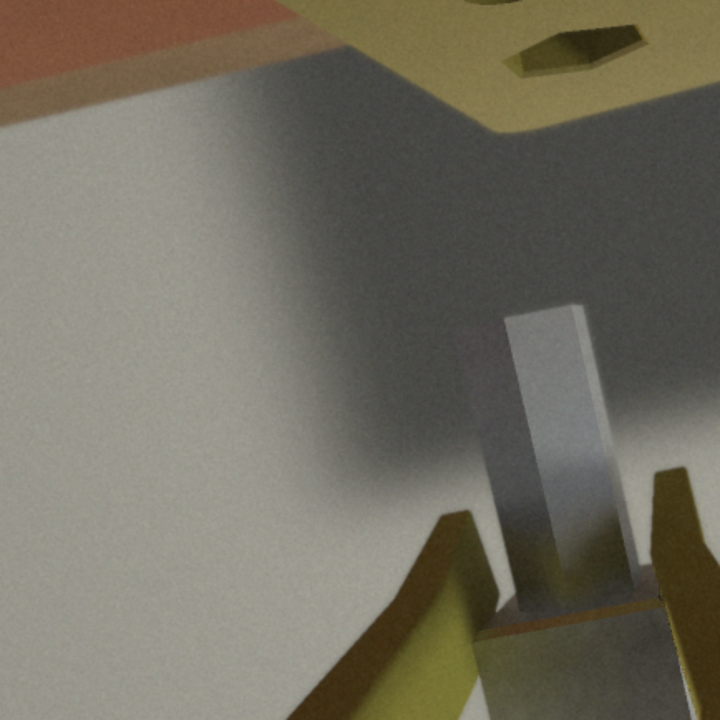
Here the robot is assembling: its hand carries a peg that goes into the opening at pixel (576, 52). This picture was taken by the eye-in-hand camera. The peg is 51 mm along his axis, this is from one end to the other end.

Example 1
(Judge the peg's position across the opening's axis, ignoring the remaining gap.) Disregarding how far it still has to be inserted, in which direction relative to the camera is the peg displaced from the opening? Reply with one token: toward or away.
toward
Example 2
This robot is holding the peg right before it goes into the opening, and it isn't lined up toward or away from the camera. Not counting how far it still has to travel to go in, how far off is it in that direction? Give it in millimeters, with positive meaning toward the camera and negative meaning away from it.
+9.5 mm
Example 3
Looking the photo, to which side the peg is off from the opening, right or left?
Left
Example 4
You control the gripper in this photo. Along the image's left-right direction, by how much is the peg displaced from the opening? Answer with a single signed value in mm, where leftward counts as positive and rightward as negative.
+14.0 mm
